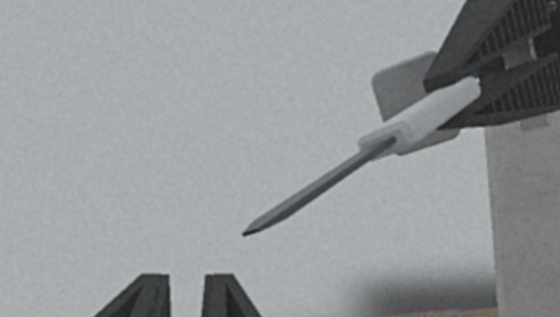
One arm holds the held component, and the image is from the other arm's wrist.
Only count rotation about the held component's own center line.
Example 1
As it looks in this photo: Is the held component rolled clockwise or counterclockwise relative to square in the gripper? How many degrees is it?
counterclockwise, 5.6°
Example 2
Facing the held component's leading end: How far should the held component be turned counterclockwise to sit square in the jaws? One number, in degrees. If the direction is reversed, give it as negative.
-5.6
